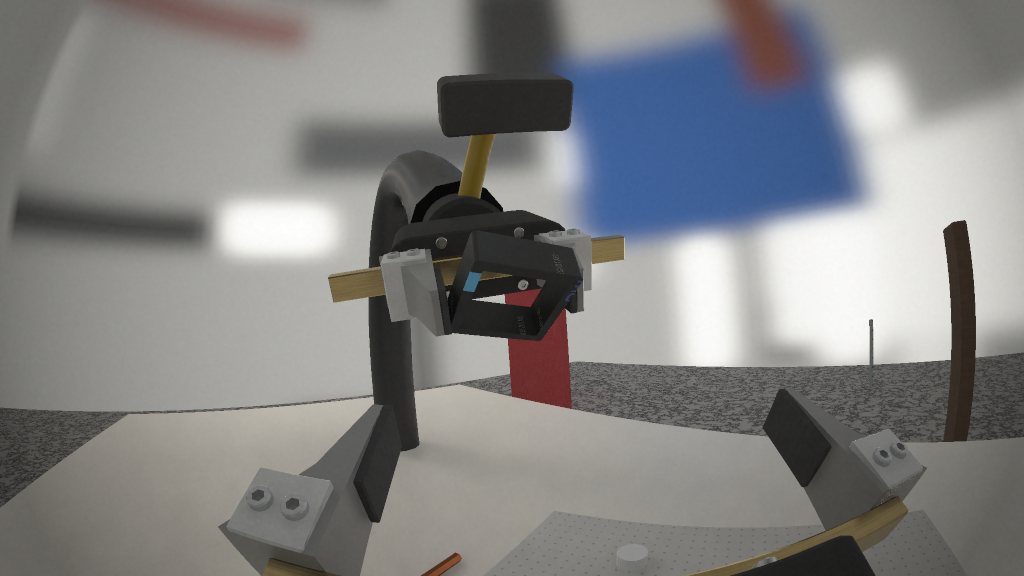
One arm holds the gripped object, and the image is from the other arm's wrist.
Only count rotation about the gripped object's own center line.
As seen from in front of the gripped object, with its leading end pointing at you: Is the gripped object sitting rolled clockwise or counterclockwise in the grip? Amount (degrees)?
clockwise, 16 degrees
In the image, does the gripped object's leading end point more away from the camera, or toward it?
toward
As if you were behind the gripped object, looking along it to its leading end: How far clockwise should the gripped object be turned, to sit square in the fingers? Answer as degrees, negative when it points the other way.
16
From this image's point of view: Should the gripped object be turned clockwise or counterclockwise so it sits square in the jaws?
counterclockwise
